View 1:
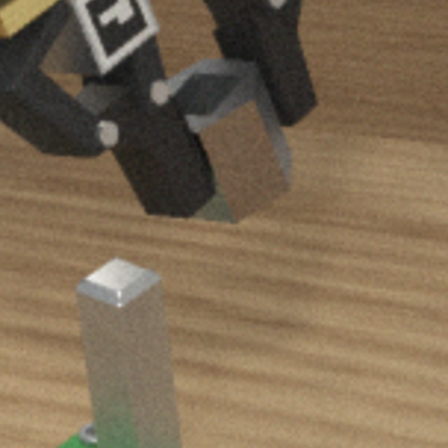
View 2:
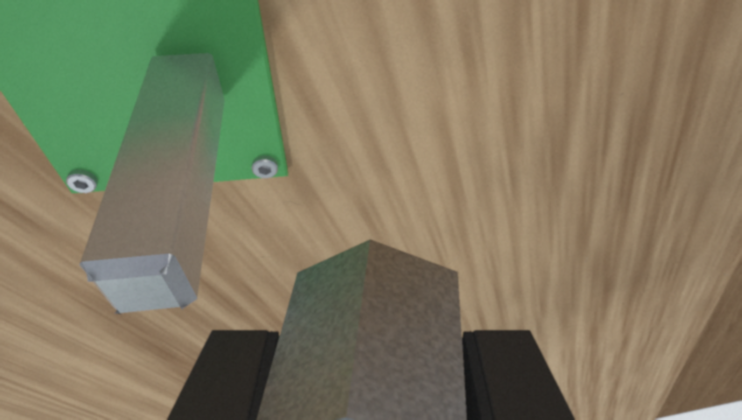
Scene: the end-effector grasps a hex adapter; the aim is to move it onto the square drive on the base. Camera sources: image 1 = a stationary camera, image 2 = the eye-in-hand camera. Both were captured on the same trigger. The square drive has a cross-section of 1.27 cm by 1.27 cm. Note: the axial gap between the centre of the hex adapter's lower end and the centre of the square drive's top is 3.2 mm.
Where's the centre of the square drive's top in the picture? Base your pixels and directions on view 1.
(117, 274)
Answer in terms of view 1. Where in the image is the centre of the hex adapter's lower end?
(238, 186)
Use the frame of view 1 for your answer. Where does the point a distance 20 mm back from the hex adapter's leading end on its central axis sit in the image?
(207, 109)
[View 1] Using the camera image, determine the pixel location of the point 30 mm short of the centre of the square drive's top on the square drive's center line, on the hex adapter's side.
(100, 141)
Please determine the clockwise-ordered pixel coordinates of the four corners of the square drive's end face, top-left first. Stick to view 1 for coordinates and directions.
(79, 279), (115, 254), (154, 269), (118, 294)
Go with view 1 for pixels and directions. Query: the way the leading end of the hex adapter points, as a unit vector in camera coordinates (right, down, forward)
[0.31, 0.85, 0.43]
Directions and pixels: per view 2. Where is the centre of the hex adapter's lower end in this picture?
(380, 299)
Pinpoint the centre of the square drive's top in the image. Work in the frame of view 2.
(139, 294)
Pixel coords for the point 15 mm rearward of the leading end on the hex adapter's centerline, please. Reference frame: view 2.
(371, 395)
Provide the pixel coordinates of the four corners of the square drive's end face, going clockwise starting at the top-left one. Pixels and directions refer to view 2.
(84, 278), (165, 270), (187, 309), (116, 316)
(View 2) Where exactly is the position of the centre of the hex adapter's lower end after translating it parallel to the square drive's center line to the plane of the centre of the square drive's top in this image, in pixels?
(377, 281)
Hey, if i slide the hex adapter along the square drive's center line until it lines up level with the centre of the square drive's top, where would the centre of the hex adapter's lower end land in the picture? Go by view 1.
(240, 199)
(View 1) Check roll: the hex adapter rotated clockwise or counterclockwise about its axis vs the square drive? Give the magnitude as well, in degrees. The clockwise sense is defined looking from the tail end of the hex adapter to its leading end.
Counterclockwise, 7 deg
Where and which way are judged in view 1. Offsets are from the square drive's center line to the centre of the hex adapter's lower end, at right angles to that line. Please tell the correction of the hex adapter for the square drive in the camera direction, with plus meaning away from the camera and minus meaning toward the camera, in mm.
-22 mm
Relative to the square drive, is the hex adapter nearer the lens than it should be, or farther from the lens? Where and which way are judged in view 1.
Farther
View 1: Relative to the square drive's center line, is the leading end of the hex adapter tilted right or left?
Right
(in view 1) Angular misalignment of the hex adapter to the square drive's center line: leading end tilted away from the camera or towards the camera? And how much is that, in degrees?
Away, 4 deg
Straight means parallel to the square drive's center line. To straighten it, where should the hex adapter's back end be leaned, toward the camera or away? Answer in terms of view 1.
It should be leaned away from the camera.
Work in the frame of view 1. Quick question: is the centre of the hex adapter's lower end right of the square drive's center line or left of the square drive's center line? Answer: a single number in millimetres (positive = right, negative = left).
26
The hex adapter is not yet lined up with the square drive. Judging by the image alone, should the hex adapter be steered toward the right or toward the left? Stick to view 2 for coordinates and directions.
Toward the left
